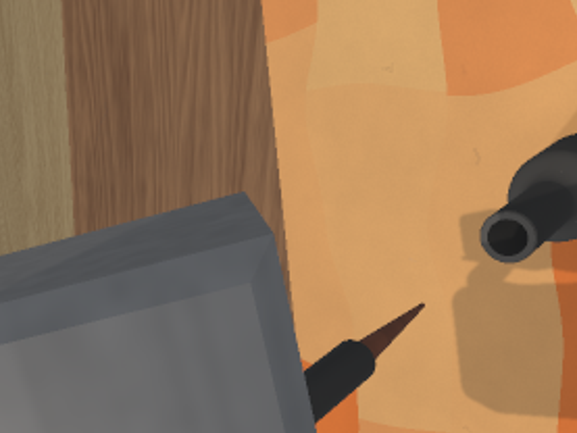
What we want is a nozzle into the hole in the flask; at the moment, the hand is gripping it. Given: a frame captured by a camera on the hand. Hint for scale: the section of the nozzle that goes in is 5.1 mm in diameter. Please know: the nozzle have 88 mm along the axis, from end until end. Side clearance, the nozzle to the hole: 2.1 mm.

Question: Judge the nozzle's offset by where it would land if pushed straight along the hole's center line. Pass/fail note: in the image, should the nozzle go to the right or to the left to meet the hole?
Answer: To the right
